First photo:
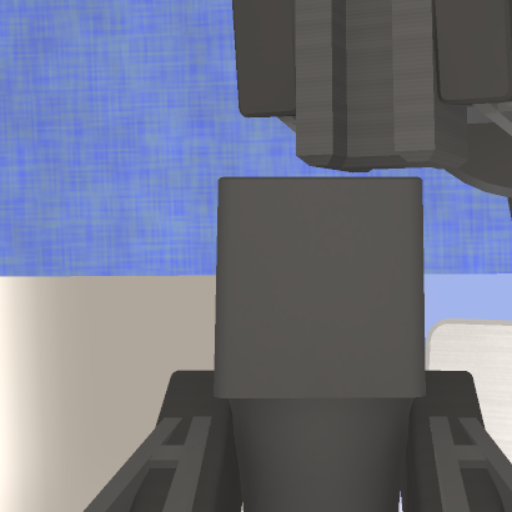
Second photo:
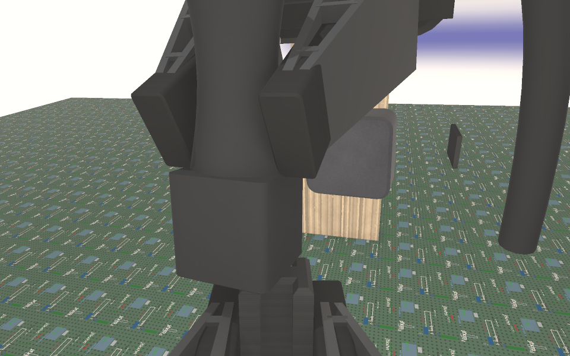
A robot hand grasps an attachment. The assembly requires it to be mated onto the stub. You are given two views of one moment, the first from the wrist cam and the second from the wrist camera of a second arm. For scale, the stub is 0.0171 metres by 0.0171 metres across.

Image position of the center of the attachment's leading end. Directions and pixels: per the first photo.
[322, 184]

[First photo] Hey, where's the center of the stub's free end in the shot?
[386, 167]

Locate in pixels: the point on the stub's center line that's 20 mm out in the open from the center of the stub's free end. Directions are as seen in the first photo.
[389, 329]

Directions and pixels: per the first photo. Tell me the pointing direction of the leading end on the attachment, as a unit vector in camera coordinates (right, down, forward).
[0.00, -0.99, 0.14]

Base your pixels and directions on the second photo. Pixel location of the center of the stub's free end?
[277, 271]

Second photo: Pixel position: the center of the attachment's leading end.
[242, 262]

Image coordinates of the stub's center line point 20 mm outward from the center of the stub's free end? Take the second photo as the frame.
[276, 194]

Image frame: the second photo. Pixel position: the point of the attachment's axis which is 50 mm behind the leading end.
[236, 50]

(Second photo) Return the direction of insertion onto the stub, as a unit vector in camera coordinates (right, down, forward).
[0.00, 0.96, 0.27]

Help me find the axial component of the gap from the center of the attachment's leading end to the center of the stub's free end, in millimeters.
1.9 mm

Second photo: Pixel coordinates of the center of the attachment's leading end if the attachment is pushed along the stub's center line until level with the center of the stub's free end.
[243, 269]

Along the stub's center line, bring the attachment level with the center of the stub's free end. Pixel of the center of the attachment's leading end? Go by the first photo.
[322, 169]

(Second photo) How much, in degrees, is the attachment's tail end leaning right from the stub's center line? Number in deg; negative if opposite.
0

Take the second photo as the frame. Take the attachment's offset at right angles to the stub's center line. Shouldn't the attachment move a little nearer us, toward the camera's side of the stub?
Yes

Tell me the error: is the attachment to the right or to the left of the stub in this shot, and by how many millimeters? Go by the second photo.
To the left, 8.3 millimeters

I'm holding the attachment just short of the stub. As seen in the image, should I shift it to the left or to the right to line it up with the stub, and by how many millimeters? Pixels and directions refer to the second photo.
To the right, 8.3 mm

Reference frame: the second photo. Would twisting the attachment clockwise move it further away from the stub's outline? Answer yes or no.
Yes

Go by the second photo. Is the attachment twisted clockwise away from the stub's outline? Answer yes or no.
Yes

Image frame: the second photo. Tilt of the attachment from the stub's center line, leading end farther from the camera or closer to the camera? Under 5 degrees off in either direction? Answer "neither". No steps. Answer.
neither

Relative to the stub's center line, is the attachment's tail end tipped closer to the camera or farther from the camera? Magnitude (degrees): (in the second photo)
Farther, 2 degrees

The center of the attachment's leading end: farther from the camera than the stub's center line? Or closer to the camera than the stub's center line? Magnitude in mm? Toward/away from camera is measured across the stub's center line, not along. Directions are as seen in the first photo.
Farther, 2.2 mm

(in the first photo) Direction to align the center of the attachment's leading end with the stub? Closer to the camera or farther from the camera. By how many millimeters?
Closer, 2.2 mm
